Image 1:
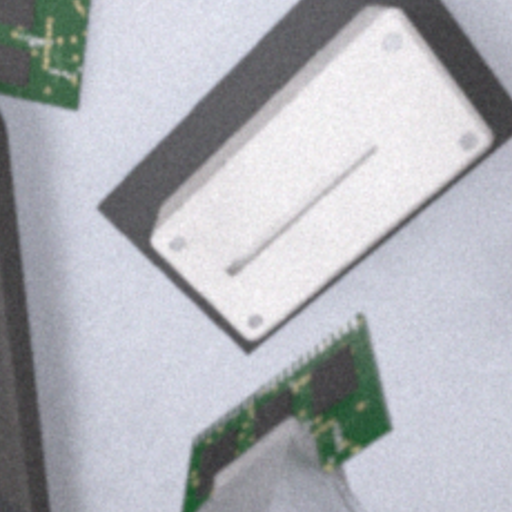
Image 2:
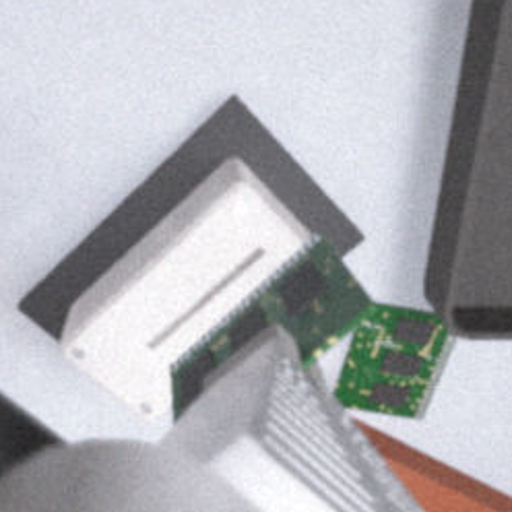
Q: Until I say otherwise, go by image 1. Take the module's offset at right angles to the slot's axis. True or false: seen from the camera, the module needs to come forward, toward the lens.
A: True

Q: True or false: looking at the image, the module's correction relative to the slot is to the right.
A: True

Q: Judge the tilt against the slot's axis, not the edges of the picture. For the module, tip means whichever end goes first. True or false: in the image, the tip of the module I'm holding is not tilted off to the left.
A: True
